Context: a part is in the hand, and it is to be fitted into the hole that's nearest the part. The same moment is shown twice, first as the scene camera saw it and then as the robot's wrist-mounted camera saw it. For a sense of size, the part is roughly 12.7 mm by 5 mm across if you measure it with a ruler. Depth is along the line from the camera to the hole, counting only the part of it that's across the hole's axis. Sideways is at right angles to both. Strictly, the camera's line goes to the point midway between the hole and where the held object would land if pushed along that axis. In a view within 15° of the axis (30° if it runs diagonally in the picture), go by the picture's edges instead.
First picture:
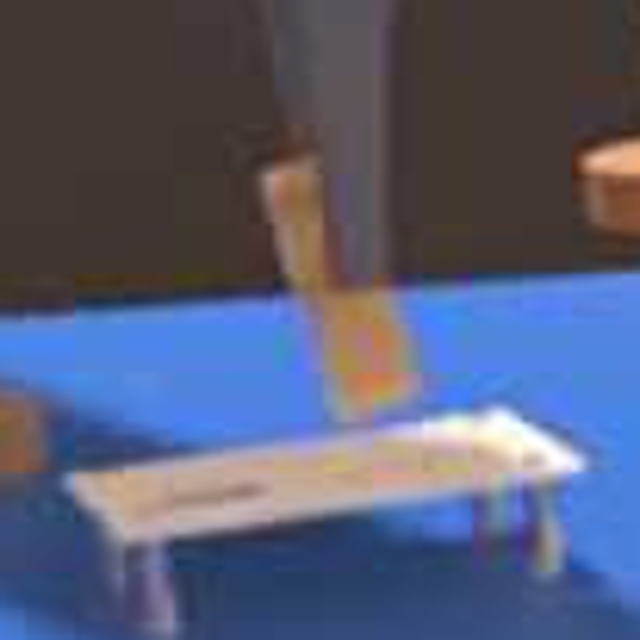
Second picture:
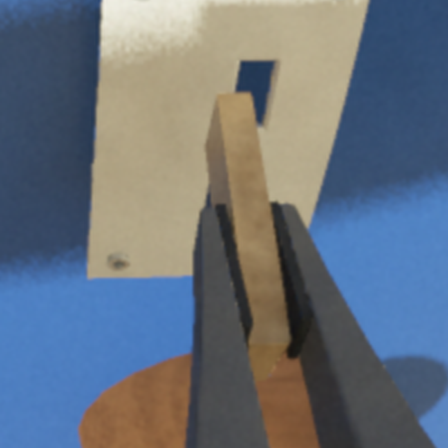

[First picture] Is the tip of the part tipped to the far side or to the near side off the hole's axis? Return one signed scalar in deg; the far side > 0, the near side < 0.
+1
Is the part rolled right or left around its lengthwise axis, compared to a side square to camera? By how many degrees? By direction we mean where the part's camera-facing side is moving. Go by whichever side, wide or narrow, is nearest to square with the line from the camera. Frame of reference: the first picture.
Hard to tell from this view: somewhere between 0° and 35° right. I'd look again from closer, or from another side.
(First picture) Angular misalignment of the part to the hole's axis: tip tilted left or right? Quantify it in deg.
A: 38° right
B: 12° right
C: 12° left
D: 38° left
B
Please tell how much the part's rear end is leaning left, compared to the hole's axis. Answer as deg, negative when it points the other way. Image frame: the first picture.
+12
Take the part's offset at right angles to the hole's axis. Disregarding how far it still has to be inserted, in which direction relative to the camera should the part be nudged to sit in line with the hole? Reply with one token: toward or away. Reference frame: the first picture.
toward
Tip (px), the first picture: (380, 408)
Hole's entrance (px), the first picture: (383, 467)
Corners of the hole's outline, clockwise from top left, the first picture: (333, 470), (422, 457), (433, 464), (344, 478)
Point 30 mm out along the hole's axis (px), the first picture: (365, 269)
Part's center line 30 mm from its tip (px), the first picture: (319, 221)
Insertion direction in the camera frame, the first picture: [0.08, 0.97, 0.22]
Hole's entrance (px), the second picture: (252, 97)
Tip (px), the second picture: (226, 119)
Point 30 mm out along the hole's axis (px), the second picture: (297, 234)
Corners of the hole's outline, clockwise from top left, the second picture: (240, 62), (277, 62), (263, 129), (228, 131)
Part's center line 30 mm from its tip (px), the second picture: (250, 299)
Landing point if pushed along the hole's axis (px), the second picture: (218, 89)
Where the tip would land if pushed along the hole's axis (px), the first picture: (384, 458)
